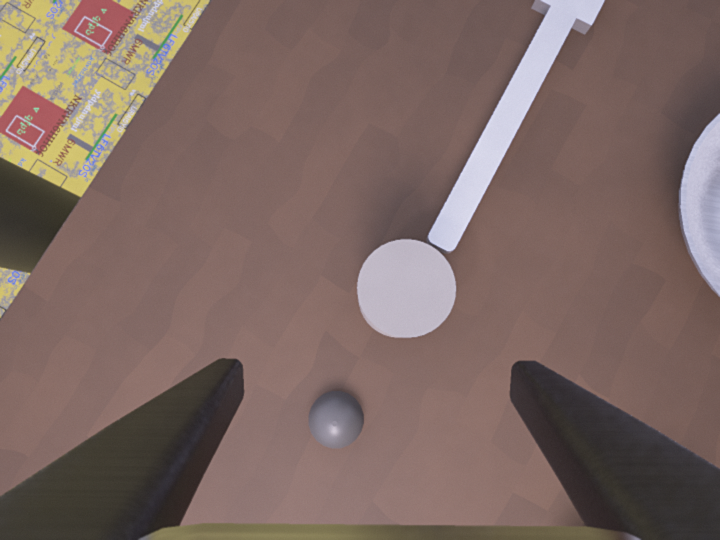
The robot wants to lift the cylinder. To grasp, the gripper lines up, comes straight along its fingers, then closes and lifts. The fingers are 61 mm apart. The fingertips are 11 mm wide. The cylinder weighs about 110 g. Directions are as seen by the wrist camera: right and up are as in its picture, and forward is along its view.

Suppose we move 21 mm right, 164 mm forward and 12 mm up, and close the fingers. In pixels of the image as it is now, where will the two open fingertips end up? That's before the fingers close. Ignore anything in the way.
[350, 293] and [463, 294]

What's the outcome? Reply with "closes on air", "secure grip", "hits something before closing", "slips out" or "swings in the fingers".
secure grip
